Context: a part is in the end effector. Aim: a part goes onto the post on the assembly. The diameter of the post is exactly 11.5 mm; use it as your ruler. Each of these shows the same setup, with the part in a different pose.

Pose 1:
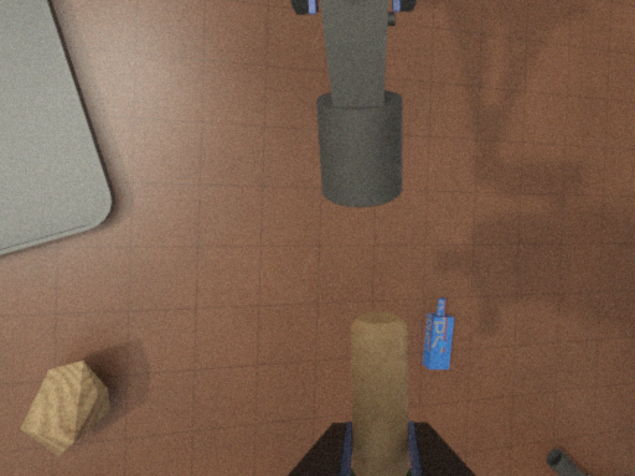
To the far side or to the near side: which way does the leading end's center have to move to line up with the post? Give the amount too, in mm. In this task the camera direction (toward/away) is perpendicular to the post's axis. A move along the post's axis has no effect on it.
Far side, 0.1 mm
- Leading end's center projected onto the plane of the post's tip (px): (364, 318)
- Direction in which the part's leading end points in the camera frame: [0.03, 0.92, 0.40]

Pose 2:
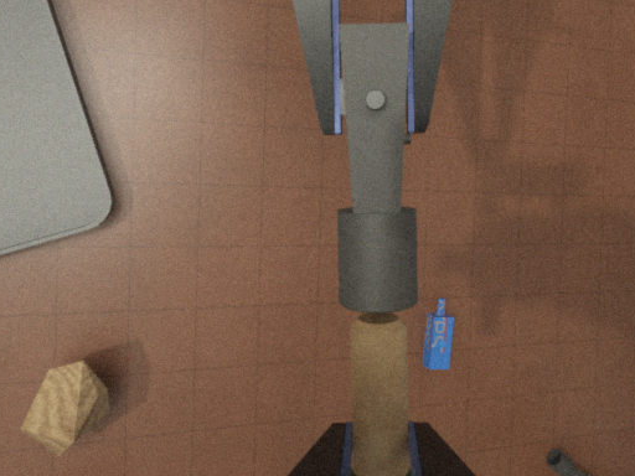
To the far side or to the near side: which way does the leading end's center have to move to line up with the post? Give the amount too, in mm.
0.0 mm
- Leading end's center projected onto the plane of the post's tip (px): (378, 317)
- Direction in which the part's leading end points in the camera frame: [0.02, 1.00, 0.06]

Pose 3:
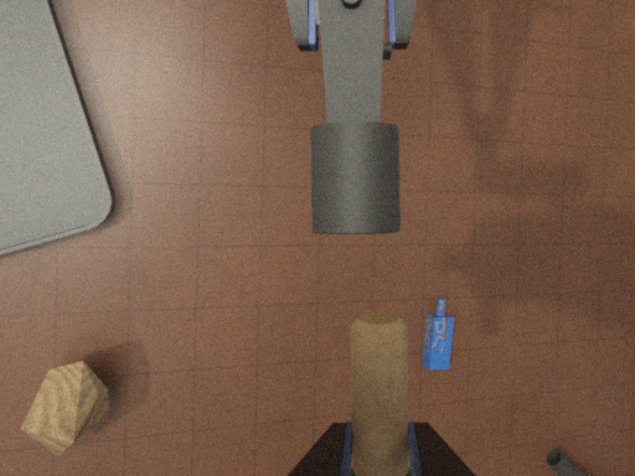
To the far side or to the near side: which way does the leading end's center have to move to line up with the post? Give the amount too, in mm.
Far side, 10.7 mm
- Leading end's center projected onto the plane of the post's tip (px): (358, 335)
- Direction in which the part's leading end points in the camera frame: [0.01, 1.00, -0.03]

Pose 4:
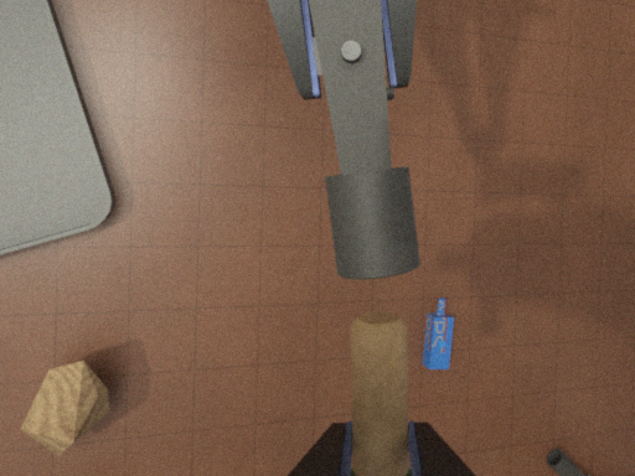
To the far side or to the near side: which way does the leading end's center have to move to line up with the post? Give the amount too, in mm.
Far side, 5.6 mm
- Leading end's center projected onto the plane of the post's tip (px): (379, 326)
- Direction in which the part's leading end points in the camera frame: [0.12, 0.99, 0.05]

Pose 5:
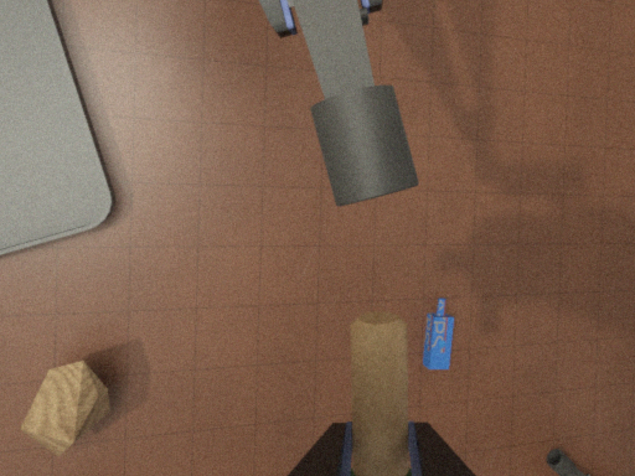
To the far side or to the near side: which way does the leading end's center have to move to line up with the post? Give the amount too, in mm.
Far side, 7.3 mm
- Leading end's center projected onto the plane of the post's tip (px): (379, 329)
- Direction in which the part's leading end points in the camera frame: [0.26, 0.97, 0.01]

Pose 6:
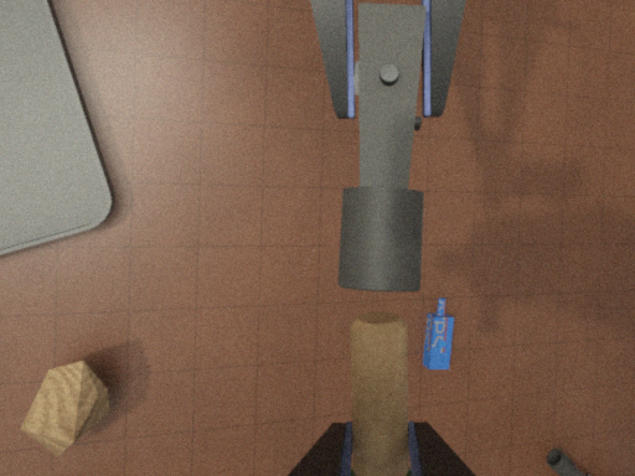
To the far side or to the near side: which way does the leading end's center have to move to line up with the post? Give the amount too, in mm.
Far side, 4.7 mm
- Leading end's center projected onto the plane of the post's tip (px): (379, 325)
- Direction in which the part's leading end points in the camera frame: [-0.05, 0.99, -0.11]

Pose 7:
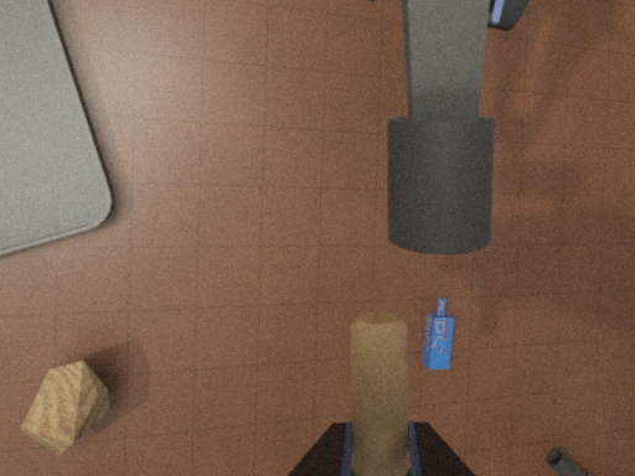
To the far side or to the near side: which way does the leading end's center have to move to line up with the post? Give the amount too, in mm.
Far side, 22.2 mm
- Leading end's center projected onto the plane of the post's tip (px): (439, 360)
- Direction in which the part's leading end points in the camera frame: [0.01, 0.98, 0.19]

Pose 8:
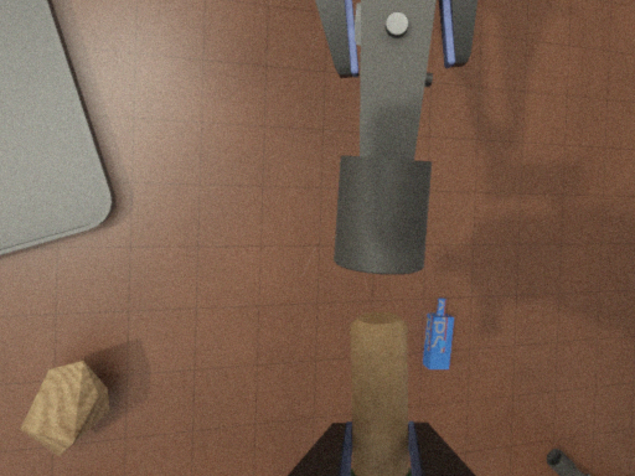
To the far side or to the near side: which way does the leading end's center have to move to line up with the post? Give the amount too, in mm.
Far side, 12.8 mm
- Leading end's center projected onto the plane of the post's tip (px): (379, 339)
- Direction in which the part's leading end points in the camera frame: [-0.07, 1.00, 0.07]
